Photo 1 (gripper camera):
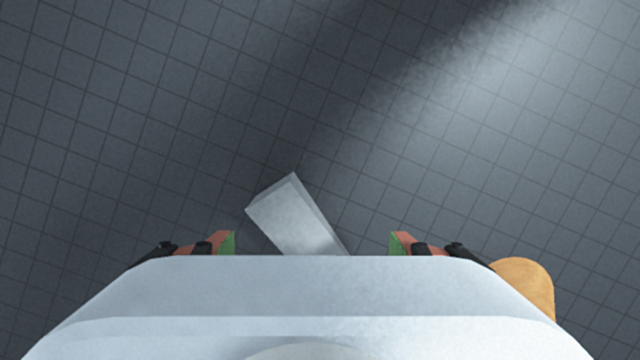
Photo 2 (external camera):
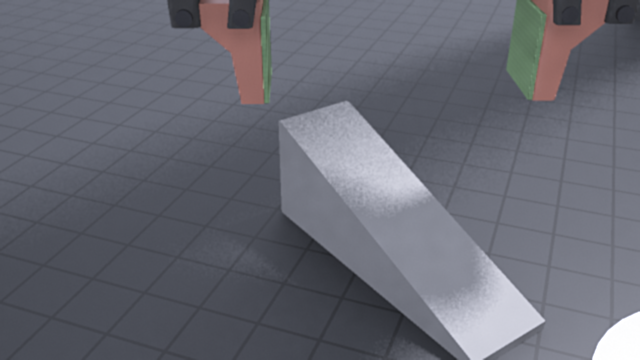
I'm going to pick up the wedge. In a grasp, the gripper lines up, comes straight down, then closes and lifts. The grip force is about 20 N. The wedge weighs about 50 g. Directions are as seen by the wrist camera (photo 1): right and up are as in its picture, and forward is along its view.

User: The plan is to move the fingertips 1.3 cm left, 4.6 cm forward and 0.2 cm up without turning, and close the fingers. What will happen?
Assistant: It's held firmly, and lifts cleanly.

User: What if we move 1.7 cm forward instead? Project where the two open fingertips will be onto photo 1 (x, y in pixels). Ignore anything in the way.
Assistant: (242, 246) and (382, 247)

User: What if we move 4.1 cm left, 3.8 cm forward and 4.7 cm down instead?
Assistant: (182, 318) and (308, 318)

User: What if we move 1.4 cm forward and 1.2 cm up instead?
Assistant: (242, 225) and (383, 225)

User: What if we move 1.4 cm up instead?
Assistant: (234, 226) and (388, 226)

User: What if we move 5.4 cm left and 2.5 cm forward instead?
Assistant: (150, 244) and (284, 244)

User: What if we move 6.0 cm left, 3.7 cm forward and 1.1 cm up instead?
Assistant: (150, 222) and (276, 223)
